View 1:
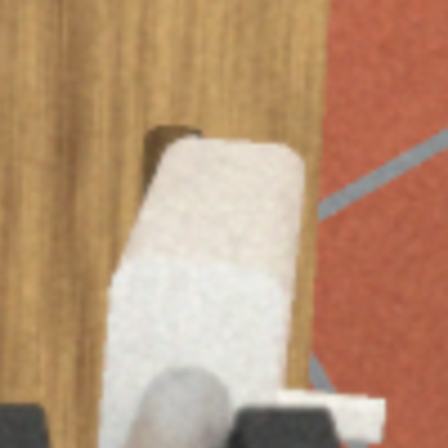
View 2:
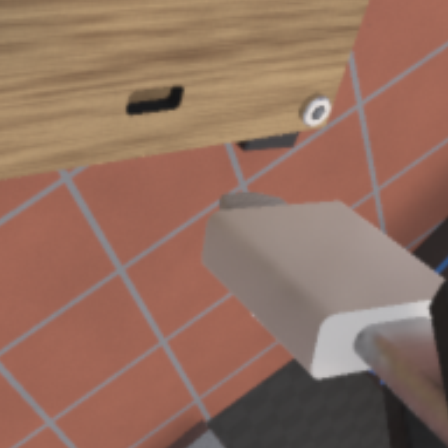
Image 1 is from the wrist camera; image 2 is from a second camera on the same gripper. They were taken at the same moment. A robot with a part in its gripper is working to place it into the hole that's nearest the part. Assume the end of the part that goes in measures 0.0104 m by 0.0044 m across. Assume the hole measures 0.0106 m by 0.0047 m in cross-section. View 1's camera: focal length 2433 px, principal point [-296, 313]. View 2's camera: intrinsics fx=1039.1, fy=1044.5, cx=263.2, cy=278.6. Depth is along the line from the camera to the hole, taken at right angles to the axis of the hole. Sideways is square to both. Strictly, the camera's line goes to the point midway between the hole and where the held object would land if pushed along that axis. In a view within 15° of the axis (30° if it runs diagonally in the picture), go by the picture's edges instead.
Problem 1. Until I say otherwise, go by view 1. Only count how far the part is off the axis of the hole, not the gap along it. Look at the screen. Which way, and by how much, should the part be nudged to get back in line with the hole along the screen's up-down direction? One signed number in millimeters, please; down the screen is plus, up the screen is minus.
-2 mm
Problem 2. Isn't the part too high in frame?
No
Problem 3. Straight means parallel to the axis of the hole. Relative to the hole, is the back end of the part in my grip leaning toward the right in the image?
No
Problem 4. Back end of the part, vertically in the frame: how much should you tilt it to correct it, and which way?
7°, up
